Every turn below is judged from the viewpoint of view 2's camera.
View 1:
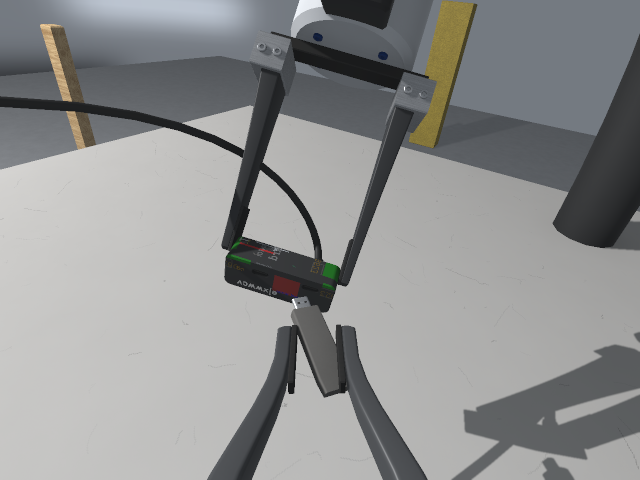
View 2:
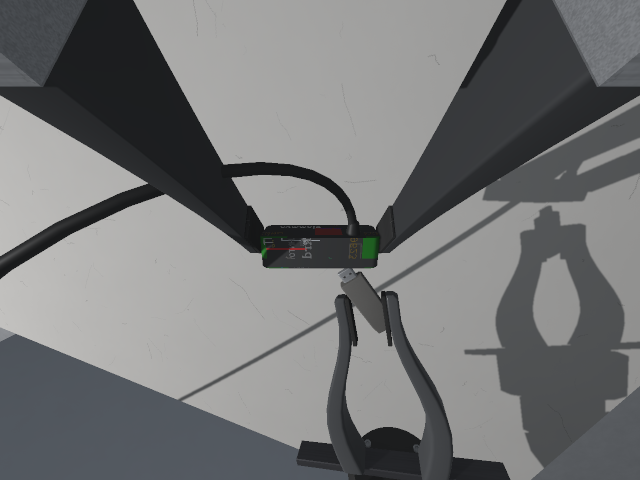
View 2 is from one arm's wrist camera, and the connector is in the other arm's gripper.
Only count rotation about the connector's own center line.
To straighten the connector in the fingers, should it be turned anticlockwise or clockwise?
clockwise
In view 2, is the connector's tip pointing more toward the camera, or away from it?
toward
